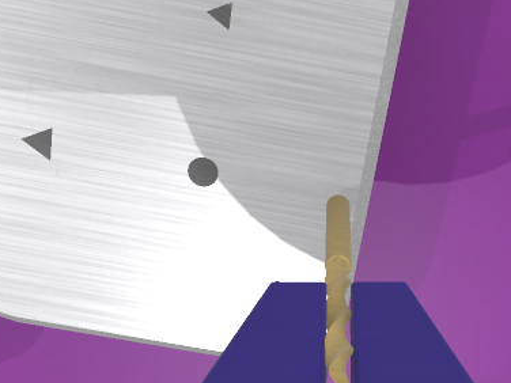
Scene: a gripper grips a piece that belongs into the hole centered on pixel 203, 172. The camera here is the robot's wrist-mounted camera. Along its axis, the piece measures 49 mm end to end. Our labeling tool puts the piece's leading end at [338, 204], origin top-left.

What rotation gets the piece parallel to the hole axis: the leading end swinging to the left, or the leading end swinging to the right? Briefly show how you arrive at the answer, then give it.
Leading end at [338, 204]
30 mm back along its center line: [338, 296]
If it were straight, that would be at [328, 290]
The difference has a component of 11.7 px to the right
At about 8.3 px/mm, that's 11.7 / 8.3 = 1.4 mm
Its rear end leans asin(1.4 / 30) = 3° that way, so its leading end points to the left
Answer: right
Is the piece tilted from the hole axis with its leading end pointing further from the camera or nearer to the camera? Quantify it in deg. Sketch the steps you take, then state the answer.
Leading end at [338, 204]
30 mm back along its center line: [338, 296]
If it were straight, that would be at [328, 290]
The difference has a component of 3.2 px further from the camera
At about 7.58 px/mm, that's 3.2 / 7.58 = 0.4 mm
Its rear end leans asin(0.4 / 30) = 1° that way, so its leading end points nearer to the camera
Answer: 1° nearer
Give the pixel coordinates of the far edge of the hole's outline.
[199, 185]
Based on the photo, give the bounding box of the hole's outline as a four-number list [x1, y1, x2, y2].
[187, 157, 218, 186]
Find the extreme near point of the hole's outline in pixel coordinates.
[206, 158]
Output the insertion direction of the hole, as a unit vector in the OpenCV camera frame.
[0.01, -0.42, 0.91]
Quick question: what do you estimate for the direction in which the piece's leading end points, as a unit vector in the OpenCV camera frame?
[-0.03, -0.45, 0.89]
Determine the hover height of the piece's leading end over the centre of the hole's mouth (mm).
1.5
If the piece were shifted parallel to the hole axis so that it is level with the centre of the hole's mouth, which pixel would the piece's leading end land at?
[338, 201]
